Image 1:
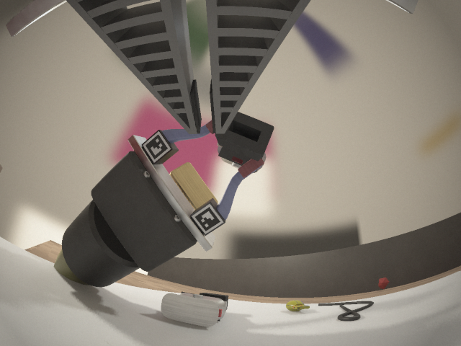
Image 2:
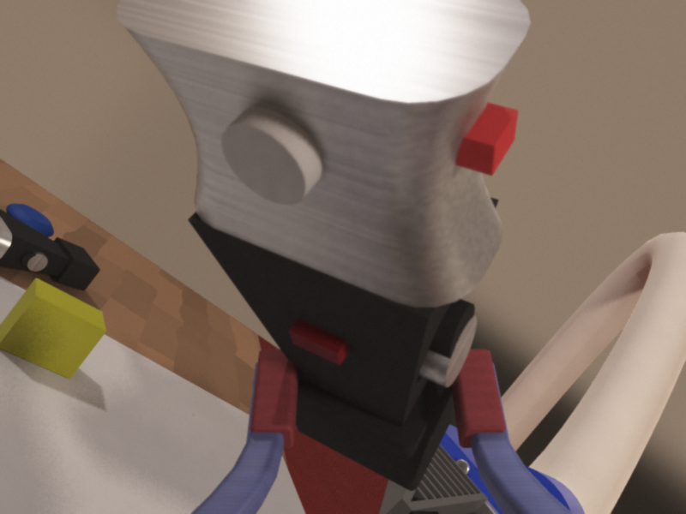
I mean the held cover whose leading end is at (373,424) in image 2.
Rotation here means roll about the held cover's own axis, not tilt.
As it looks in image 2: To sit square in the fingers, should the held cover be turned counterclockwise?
yes
